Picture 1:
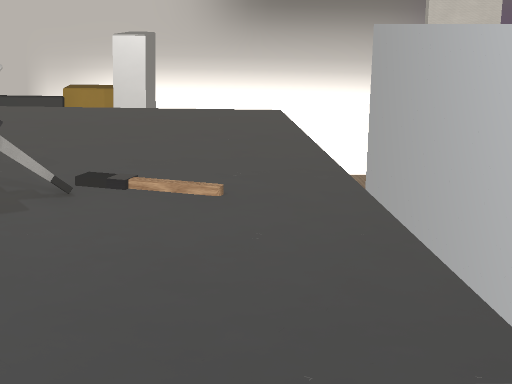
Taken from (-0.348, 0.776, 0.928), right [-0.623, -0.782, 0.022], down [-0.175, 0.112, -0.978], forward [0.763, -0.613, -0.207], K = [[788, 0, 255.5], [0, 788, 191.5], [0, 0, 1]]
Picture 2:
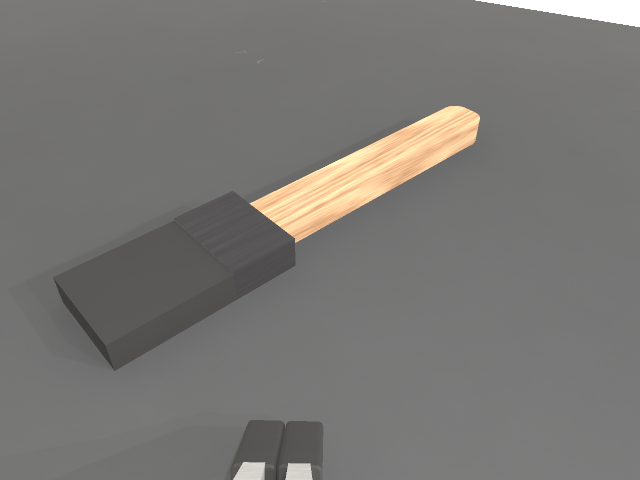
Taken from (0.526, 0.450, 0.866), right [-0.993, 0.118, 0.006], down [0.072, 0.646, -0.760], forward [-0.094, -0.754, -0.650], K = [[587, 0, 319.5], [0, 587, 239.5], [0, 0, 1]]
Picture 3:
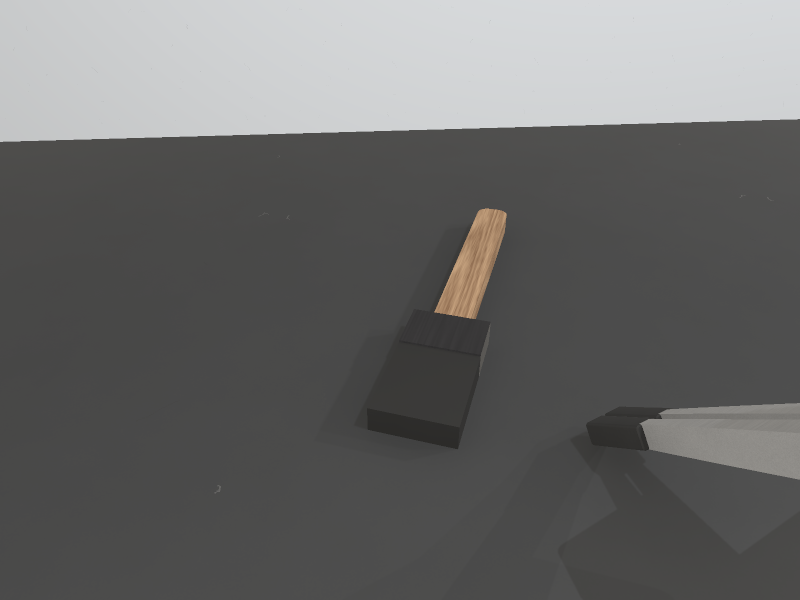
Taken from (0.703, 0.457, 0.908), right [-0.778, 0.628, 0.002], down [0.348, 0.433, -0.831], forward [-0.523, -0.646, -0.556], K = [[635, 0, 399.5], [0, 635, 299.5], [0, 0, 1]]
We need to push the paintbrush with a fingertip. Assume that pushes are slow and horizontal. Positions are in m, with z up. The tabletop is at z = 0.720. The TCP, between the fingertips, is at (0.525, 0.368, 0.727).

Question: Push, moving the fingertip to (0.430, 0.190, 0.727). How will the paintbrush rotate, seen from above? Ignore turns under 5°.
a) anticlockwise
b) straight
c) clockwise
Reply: a

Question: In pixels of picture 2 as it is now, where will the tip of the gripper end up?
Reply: (448, 101)

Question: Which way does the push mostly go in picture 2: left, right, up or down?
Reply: up
